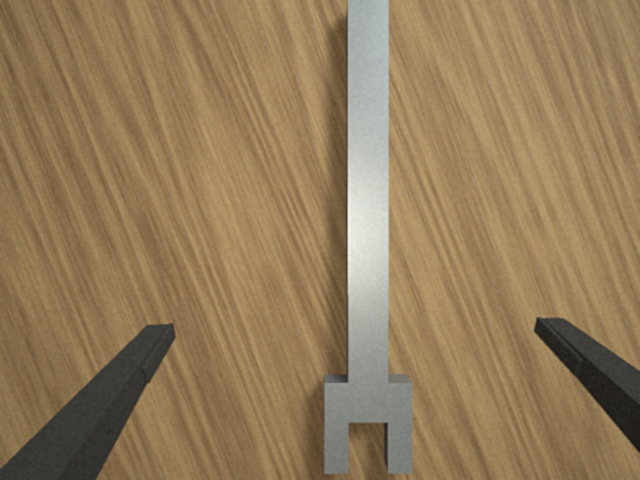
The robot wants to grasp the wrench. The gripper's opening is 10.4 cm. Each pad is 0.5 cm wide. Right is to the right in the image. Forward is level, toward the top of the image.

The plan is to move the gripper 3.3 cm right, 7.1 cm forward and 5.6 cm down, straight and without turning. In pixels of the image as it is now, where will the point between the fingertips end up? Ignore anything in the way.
(419, 130)

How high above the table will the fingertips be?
1.7 cm

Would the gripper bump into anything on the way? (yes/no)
no
